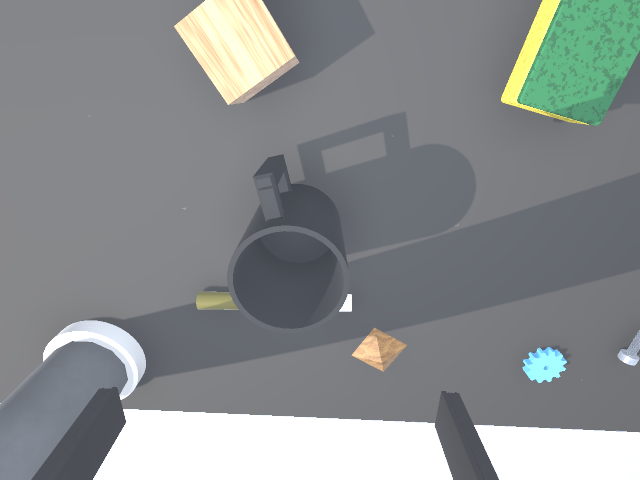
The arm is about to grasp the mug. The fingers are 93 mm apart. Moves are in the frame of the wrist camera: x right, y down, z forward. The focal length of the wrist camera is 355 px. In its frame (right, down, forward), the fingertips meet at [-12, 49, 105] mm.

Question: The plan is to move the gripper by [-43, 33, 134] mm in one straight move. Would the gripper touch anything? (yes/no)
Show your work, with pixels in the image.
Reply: Path of the gripper's tip: [280, 406] to [239, 362]
Height above the table: 210 mm to 100 mm
Nothing is in the way.
Answer: no
